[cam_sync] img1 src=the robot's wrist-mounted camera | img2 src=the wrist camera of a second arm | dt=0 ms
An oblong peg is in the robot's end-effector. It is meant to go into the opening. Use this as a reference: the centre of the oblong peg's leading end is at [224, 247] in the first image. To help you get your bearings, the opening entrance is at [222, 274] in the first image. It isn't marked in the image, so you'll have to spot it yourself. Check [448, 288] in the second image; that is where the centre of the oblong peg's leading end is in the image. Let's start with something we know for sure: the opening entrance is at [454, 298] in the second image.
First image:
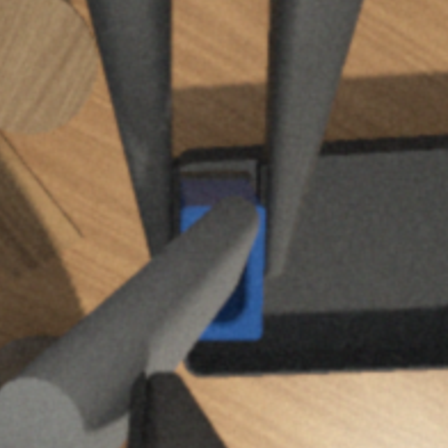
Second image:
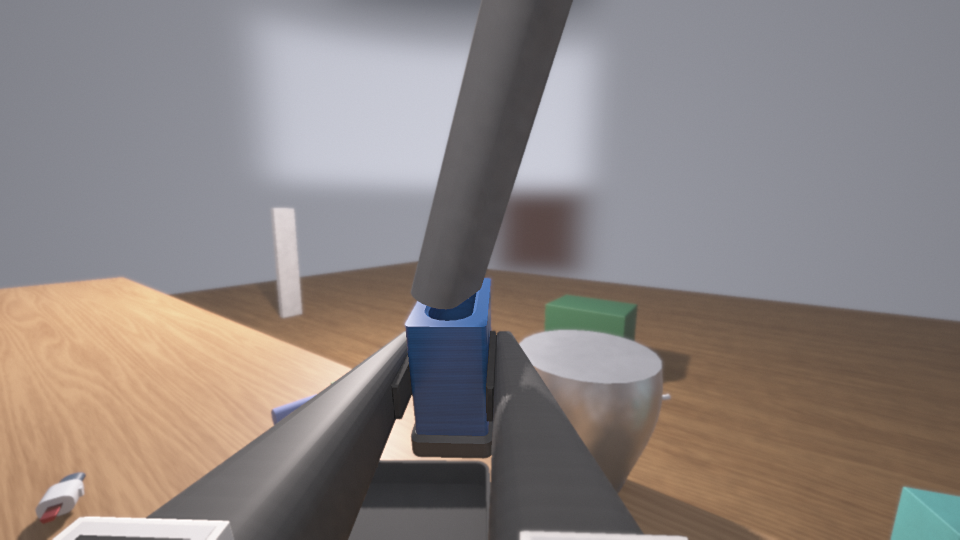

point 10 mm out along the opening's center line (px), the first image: [225, 287]
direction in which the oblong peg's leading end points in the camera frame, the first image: [0.33, -0.28, 0.90]
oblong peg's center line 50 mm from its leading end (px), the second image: [508, 77]
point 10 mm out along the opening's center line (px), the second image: [452, 265]
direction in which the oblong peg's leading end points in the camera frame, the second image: [-0.29, 0.89, 0.34]
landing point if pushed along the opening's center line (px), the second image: [450, 311]
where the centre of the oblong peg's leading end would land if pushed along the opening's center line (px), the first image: [222, 240]

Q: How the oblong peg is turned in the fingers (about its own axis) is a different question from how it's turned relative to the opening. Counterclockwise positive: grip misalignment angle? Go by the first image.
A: -19°

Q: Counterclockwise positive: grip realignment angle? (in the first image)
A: +19°

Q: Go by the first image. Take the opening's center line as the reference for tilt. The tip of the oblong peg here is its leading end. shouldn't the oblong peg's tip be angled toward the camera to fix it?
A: yes

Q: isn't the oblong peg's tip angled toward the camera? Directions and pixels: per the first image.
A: no

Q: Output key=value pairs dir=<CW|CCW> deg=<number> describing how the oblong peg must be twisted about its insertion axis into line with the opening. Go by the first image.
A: dir=CCW deg=19

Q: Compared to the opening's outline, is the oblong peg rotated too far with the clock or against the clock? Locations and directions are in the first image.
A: with

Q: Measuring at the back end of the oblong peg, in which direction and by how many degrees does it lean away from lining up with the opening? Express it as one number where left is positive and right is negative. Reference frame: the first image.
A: +17°

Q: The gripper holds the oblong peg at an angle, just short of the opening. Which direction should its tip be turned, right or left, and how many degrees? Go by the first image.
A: Left, 17 degrees

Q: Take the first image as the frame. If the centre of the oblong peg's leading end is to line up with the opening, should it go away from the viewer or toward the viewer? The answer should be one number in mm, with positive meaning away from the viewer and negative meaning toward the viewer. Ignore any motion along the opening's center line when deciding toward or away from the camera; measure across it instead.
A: 8.7

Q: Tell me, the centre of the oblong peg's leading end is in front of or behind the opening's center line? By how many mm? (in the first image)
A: in front, 8.7 mm

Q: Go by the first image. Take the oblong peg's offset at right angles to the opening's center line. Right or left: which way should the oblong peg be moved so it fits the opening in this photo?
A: left
